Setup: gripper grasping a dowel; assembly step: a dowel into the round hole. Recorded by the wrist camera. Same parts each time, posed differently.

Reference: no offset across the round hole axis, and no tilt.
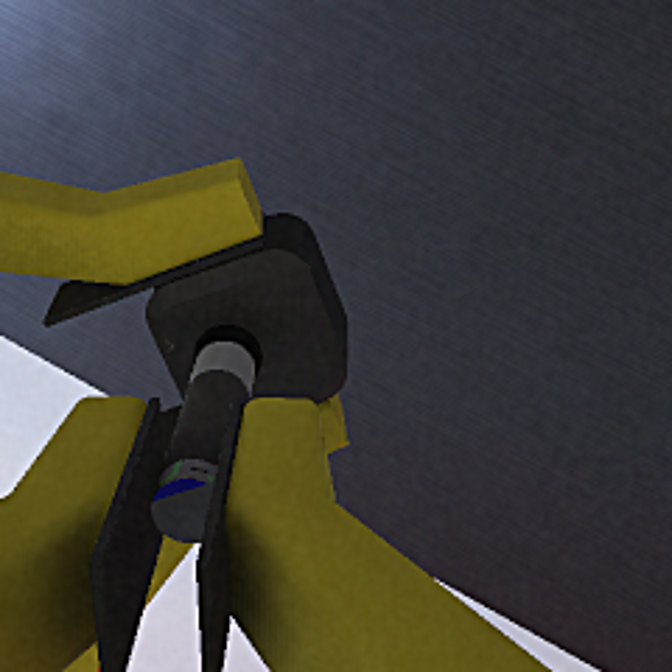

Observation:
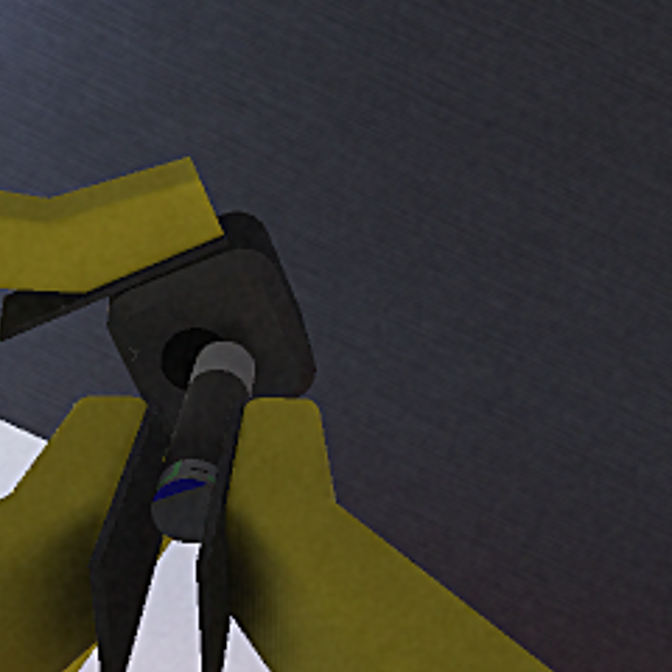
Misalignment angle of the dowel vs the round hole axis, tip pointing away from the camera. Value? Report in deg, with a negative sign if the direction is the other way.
0

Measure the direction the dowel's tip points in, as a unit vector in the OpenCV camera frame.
[-0.01, -0.43, 0.90]

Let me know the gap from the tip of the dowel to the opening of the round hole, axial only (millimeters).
1

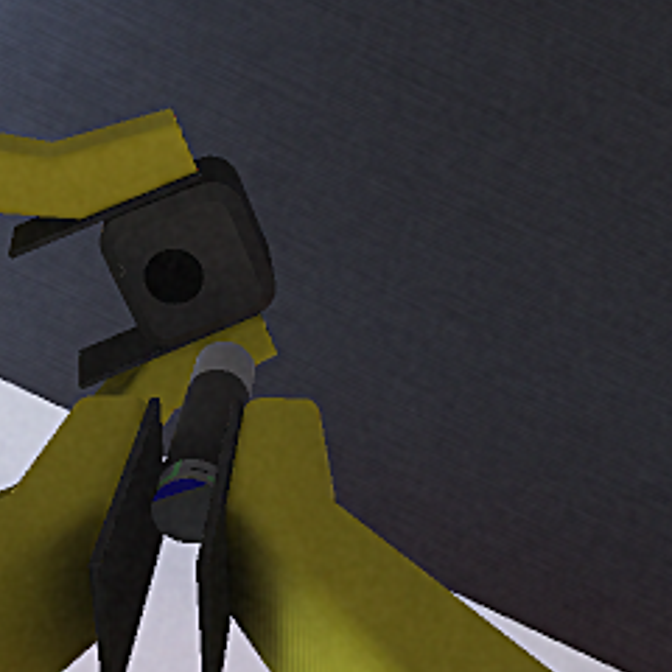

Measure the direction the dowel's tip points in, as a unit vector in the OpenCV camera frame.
[-0.01, -0.43, 0.90]

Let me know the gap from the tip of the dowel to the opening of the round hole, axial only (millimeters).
30

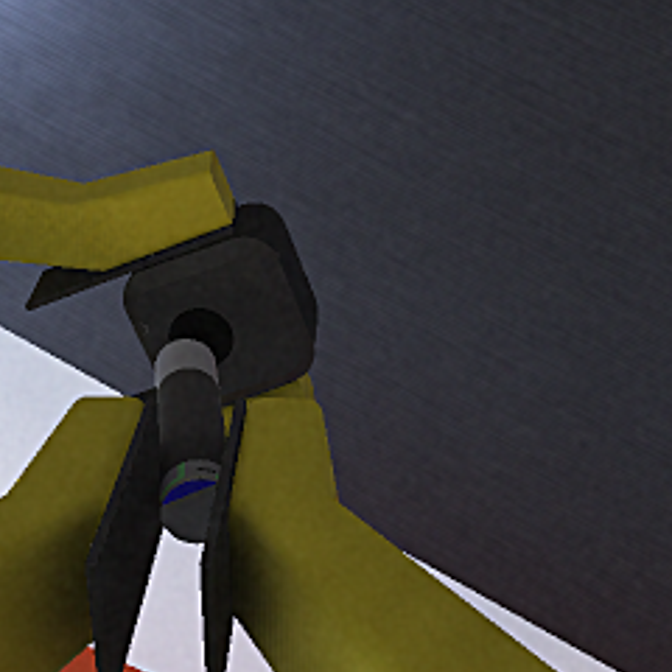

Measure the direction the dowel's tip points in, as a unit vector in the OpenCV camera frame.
[-0.18, -0.44, 0.88]

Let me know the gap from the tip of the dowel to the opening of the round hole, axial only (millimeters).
12

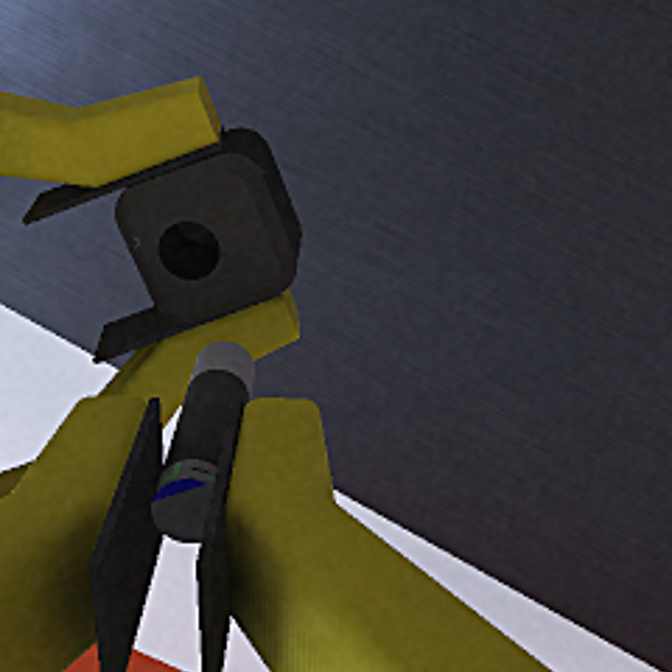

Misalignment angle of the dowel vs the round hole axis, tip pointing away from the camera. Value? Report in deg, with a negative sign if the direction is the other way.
0

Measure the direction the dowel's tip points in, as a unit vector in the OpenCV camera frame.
[-0.01, -0.43, 0.90]

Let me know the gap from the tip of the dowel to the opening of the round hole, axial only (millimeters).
24

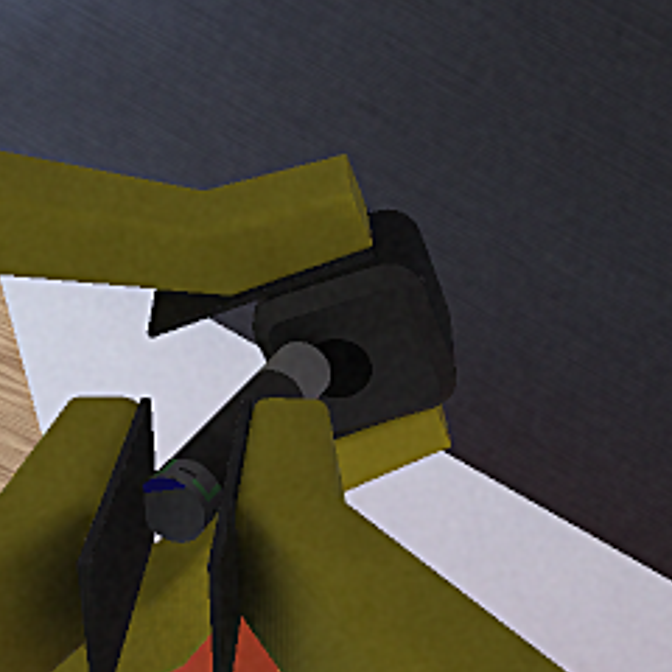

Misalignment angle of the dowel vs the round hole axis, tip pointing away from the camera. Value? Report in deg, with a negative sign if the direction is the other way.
5

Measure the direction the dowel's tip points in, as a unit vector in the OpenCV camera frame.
[0.33, -0.42, 0.84]

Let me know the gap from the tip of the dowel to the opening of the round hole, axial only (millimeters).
1

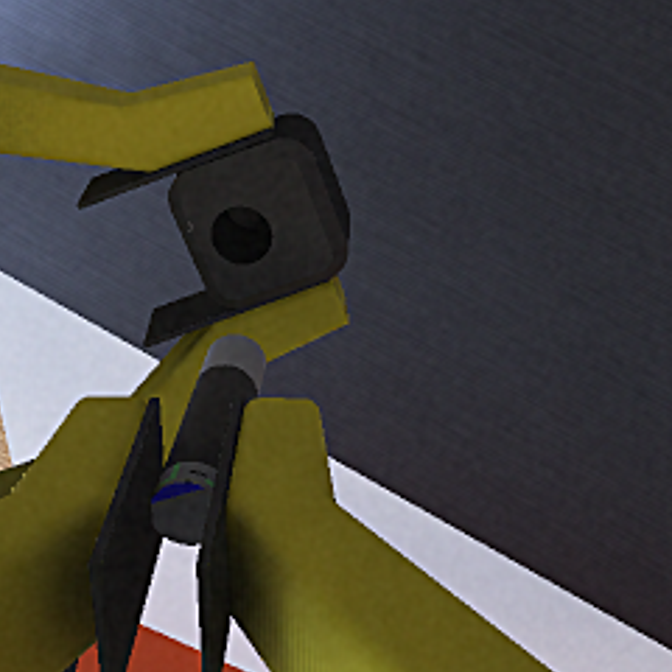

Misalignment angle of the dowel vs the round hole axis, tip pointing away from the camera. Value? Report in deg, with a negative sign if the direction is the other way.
-2

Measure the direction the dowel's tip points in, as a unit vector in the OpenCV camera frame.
[0.04, -0.46, 0.89]

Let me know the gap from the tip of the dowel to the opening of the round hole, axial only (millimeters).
26
